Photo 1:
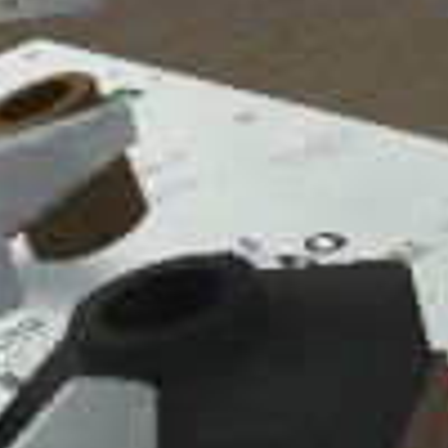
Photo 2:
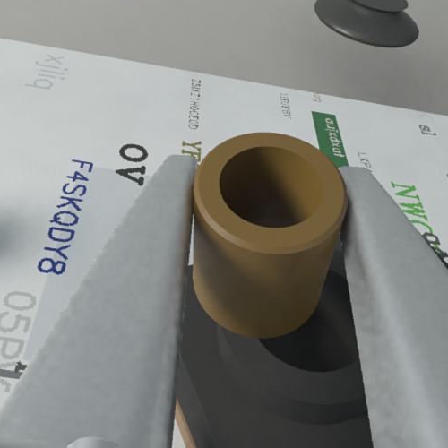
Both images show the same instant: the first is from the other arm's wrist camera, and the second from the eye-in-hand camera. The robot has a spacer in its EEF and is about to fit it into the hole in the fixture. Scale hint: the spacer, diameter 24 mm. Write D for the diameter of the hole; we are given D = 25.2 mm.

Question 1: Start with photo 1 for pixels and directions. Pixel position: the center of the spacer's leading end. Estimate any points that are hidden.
(89, 227)

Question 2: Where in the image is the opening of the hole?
(162, 298)

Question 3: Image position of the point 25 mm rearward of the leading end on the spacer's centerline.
(38, 112)

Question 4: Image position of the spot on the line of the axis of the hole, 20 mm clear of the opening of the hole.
(132, 202)

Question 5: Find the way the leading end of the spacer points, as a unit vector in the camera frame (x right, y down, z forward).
[0.34, 0.84, 0.43]

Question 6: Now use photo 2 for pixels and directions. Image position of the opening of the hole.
(309, 313)

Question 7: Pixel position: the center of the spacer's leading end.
(256, 276)

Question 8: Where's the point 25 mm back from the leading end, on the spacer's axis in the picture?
(269, 194)

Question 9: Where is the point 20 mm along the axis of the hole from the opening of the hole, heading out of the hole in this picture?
(325, 251)

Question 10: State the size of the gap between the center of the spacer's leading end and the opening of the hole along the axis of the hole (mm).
14.6 mm

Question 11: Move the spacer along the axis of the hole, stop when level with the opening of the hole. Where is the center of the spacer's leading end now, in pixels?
(249, 320)

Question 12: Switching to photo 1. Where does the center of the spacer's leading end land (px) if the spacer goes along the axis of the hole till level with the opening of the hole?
(112, 296)

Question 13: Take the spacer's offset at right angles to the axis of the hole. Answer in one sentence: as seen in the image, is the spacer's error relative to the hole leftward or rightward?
Its error is leftward.

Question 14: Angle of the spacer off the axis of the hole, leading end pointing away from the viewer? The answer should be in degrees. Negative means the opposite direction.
3

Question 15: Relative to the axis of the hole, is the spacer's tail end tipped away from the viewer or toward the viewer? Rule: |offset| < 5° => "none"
none

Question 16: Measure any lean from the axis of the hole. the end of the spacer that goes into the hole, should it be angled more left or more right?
left

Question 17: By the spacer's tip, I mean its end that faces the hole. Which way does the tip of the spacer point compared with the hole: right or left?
Right

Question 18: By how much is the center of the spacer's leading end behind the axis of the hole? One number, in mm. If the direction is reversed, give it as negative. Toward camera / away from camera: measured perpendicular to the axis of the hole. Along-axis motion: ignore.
8.7

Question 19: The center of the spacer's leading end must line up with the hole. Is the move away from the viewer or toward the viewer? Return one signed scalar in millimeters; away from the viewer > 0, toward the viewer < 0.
-8.7

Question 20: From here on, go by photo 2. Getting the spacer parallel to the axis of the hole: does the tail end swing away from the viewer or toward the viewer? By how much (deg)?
away, 6°

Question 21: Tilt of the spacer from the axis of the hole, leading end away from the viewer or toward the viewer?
away
